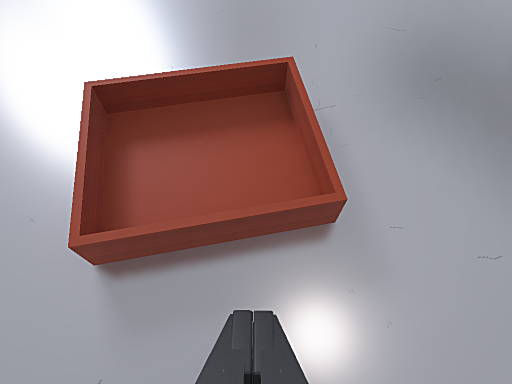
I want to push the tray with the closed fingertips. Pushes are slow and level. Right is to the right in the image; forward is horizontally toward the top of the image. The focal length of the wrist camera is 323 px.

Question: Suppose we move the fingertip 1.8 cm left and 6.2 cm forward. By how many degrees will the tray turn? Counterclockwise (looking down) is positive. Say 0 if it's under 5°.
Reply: 0
